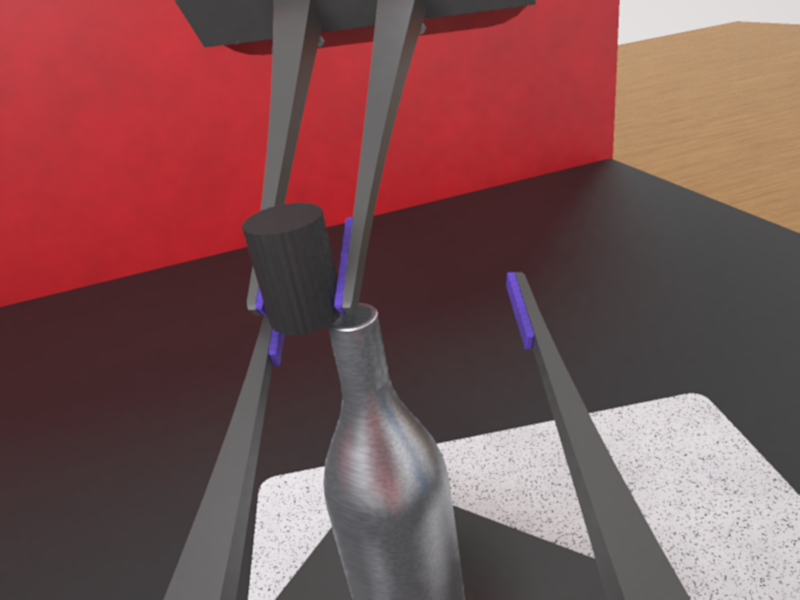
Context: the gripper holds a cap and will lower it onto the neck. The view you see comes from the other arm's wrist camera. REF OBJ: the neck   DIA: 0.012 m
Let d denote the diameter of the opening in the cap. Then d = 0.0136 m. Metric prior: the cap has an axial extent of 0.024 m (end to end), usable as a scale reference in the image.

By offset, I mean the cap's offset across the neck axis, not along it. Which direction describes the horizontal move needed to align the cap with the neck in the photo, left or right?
Right
